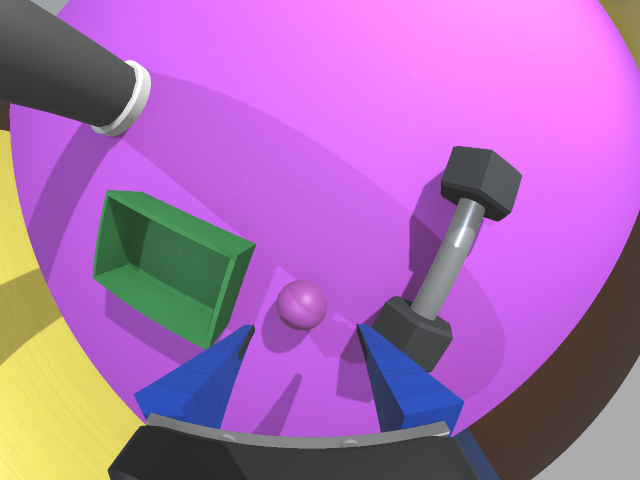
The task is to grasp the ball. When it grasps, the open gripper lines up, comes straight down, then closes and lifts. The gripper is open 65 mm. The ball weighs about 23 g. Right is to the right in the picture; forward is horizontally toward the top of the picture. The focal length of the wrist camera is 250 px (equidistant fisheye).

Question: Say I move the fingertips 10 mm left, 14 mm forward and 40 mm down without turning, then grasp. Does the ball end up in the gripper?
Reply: No.
